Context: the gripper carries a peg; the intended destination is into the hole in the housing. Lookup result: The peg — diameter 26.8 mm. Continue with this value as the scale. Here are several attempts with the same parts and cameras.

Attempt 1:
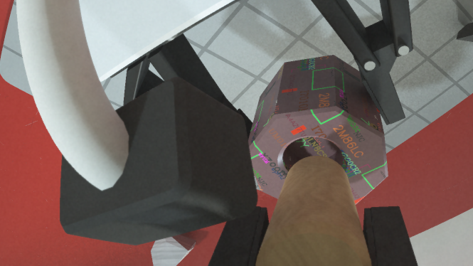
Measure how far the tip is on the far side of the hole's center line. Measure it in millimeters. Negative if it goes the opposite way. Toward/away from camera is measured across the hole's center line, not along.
+2

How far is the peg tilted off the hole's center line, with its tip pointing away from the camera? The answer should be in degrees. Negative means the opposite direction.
+30.3

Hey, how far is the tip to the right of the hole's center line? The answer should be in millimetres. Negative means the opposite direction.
+2
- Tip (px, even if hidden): [316, 185]
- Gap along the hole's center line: 12 mm

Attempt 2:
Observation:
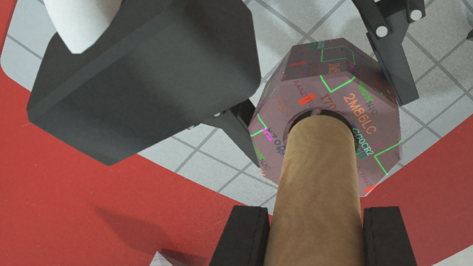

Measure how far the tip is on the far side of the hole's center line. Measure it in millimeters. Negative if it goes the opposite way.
0

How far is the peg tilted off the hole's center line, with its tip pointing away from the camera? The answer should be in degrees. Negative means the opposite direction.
0.0

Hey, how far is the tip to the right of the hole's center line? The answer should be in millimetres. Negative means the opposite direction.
0
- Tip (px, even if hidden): [320, 142]
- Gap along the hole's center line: 1 mm

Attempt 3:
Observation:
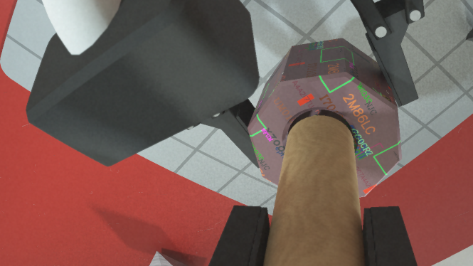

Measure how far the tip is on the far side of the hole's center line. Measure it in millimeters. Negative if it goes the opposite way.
0

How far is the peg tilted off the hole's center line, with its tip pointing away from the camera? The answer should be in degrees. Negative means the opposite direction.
+0.2

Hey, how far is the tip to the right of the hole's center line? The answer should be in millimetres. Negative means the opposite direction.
0
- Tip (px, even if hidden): [320, 142]
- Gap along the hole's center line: 1 mm

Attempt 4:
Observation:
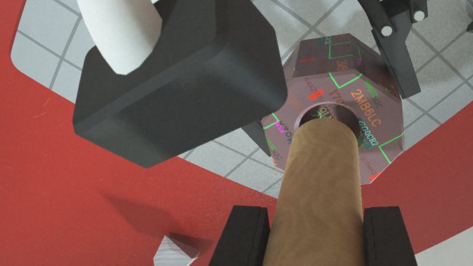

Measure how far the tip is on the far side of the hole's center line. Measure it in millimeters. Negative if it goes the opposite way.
-2

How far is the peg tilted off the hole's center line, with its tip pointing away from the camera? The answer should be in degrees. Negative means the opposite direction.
+4.7

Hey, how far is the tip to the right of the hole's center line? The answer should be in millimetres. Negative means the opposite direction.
-2
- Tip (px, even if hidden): [324, 145]
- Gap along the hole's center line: 12 mm
